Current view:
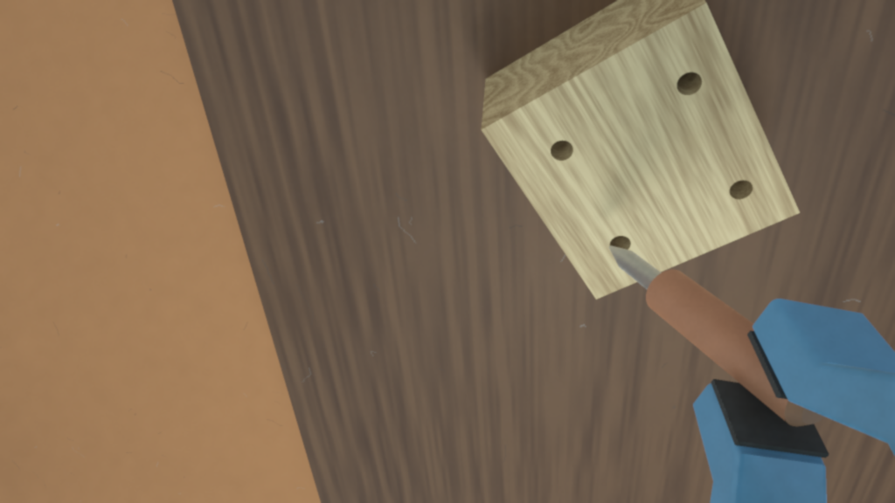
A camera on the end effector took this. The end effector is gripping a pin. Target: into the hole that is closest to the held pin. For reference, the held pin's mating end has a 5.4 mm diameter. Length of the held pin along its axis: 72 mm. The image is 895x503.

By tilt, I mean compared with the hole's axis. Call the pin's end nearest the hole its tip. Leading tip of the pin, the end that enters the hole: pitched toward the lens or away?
Away
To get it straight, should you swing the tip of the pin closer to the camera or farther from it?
closer
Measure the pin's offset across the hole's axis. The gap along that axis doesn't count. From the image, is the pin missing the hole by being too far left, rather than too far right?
Yes
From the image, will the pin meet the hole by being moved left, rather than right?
No
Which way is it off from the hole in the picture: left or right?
Left
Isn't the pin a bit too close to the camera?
Yes
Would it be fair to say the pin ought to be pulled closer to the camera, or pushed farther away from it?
pushed
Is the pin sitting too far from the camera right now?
No
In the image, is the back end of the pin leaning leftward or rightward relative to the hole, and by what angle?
Rightward, 25°
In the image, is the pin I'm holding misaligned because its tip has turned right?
No
